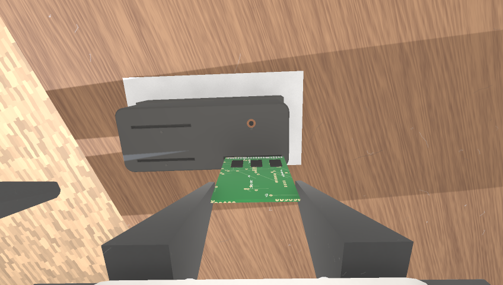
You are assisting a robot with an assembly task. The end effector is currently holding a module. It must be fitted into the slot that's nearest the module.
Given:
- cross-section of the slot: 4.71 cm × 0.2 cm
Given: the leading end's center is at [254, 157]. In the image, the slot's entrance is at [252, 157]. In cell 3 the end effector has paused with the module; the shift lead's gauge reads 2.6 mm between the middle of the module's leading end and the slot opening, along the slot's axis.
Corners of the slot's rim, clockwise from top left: [223, 157], [281, 155], [281, 157], [223, 159]
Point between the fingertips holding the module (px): [255, 186]
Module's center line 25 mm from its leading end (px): [254, 169]
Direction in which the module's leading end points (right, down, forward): [0.01, -0.27, 0.96]
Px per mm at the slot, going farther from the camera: 1.2
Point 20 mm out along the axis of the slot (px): [252, 166]
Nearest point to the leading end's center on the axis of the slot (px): [252, 158]
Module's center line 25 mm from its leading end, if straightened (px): [254, 169]
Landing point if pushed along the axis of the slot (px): [254, 156]
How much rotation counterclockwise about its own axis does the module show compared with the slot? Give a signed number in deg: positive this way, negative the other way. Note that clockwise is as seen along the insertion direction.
-1
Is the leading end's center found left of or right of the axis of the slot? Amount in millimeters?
1.5 mm right
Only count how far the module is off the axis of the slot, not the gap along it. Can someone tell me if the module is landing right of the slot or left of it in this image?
It's landing right of it.
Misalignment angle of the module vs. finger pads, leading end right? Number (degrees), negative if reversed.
0
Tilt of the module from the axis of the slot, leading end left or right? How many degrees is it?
0°
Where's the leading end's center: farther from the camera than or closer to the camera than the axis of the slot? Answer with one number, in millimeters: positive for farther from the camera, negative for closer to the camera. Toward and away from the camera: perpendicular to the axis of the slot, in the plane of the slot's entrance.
-0.6
